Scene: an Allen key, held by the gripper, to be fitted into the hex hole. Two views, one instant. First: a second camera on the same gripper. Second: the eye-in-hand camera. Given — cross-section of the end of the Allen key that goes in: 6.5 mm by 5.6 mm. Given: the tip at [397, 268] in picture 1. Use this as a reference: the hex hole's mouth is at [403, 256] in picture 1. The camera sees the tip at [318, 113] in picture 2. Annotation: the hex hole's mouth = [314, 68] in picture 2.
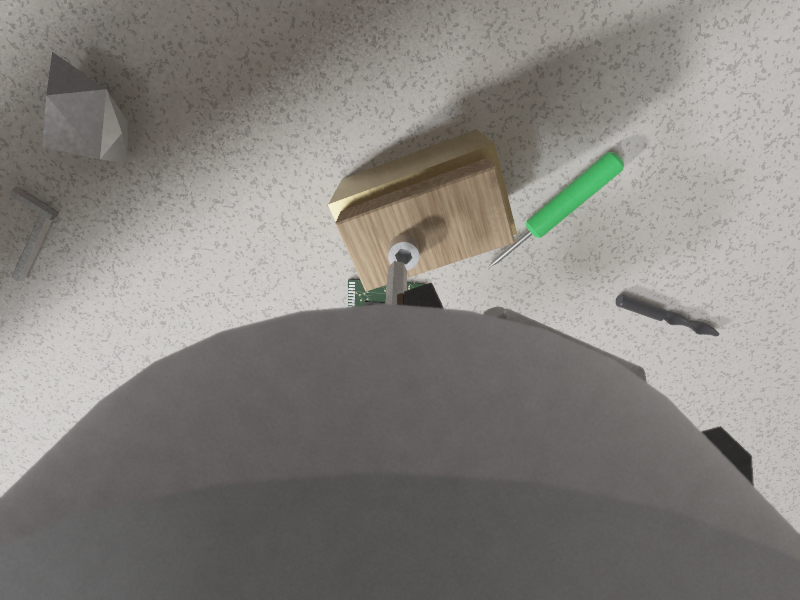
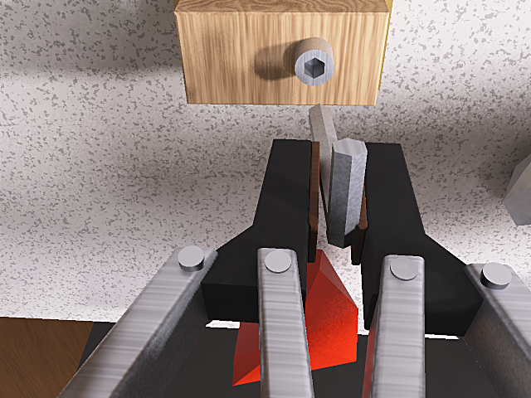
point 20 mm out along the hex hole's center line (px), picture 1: [404, 278]
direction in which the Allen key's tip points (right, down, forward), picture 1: [0.01, -0.57, 0.82]
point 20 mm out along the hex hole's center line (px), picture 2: [316, 103]
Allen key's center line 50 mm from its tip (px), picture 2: [342, 225]
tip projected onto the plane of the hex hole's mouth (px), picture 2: [317, 80]
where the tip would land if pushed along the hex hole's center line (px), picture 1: [397, 248]

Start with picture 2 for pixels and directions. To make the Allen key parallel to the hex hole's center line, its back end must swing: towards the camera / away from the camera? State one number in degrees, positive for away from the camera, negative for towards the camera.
6

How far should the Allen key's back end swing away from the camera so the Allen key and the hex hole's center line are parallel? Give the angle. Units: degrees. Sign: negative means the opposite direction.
6

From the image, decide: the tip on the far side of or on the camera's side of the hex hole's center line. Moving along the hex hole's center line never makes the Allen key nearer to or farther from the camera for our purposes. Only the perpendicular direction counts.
far side

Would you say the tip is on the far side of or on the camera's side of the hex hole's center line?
far side

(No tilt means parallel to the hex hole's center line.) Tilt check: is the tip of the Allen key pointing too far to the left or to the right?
left

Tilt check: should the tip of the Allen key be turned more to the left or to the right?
right
